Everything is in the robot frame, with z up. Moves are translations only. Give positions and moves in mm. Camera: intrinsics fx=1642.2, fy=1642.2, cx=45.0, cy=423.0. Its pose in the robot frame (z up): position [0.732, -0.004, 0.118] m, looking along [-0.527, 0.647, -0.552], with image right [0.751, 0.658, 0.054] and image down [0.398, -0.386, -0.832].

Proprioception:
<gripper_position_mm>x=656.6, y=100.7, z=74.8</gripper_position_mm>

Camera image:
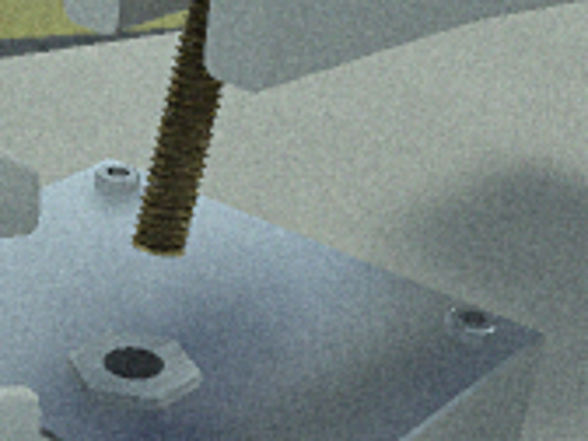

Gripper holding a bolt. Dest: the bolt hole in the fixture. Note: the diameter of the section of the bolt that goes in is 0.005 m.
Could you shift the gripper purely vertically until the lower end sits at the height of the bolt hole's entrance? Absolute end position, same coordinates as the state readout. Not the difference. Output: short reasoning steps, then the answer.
Now at x=656.6, y=100.7, z=74.8
Move by x=0.0, y=0.0, z=-11.6
x: 656.6 + 0.0 = 656.6
y: 100.7 + 0.0 = 100.7
z: 74.8 - 11.6 = 63.2
Final answer: x=656.6, y=100.7, z=63.2
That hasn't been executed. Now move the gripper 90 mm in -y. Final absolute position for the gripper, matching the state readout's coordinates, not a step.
x=656.6, y=10.7, z=74.8
